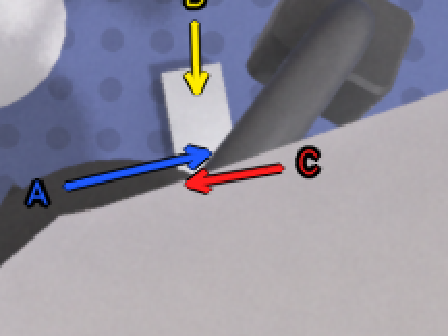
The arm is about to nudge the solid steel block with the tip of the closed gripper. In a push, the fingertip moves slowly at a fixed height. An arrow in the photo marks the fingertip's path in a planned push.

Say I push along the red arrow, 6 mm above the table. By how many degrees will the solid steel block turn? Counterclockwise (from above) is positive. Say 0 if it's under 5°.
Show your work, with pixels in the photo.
The push goes from [279, 168] to [189, 183].
In the photo, it goes mostly left.
The center of mass is at [199, 125].
The push's line passes below the center of mass.
Pushing left, below the center of mass, turns it clockwise.
Answer: -62
